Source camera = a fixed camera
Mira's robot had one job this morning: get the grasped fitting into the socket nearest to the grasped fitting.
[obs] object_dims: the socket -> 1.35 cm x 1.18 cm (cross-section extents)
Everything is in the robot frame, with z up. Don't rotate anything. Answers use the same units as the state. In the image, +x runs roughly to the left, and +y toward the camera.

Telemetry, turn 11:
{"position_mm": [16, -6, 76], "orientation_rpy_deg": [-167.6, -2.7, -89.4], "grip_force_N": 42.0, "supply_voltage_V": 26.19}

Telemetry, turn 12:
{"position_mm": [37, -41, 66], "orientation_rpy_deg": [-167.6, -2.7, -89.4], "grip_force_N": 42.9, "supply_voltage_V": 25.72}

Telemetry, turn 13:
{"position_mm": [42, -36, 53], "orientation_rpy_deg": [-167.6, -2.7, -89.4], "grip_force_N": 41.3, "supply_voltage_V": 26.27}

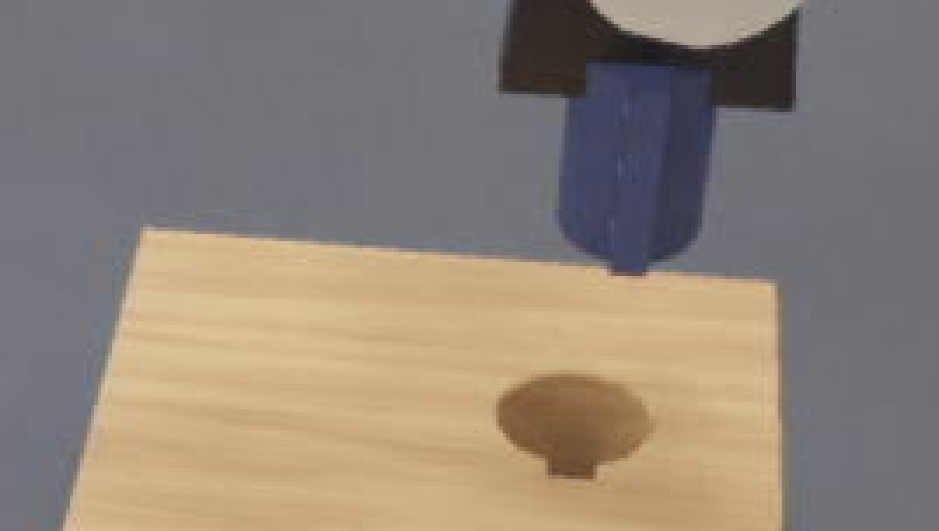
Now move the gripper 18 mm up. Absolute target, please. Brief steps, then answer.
Now at [42, -36, 53]
Move by [0, 0, 18]
x: 42 + 0 = 42
y: -36 + 0 = -36
z: 53 + 18 = 71
=> [42, -36, 71]
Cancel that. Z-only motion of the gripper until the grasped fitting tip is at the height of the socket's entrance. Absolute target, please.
[42, -36, 39]
